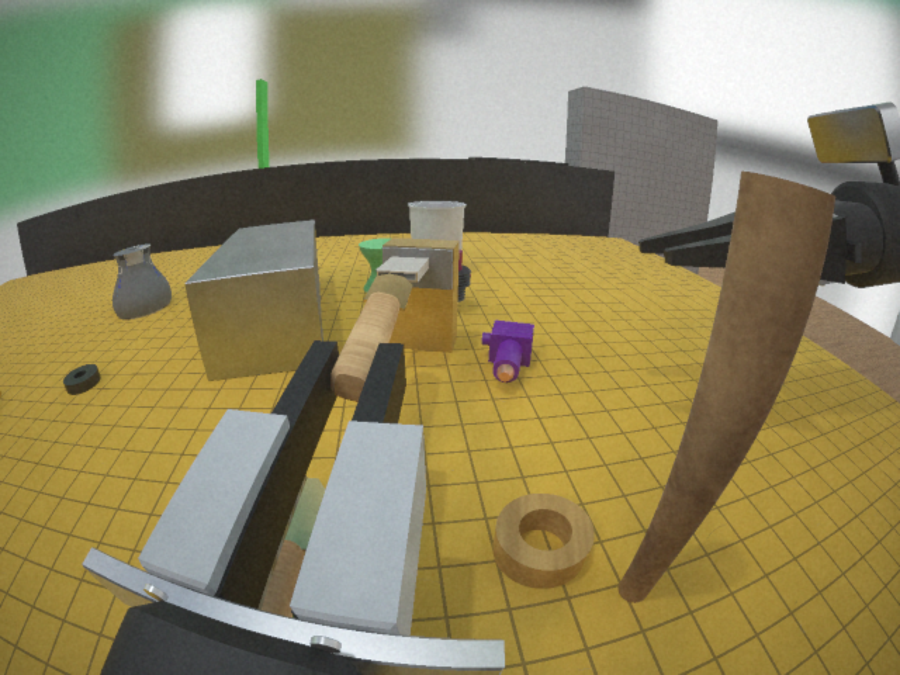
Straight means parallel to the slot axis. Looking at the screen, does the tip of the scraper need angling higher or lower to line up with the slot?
Lower

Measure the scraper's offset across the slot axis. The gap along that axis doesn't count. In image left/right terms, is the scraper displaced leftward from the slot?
No

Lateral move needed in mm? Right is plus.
-1.7 mm

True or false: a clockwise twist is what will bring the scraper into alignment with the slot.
False

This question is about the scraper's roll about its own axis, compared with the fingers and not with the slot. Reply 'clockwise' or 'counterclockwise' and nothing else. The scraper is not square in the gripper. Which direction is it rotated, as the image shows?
clockwise

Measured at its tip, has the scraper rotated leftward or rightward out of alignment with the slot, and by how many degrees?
Leftward, 6°

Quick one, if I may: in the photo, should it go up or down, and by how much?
Down, 1.7 mm

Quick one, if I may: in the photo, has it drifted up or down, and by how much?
Up, 1.7 mm

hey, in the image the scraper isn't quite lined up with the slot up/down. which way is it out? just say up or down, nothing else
up
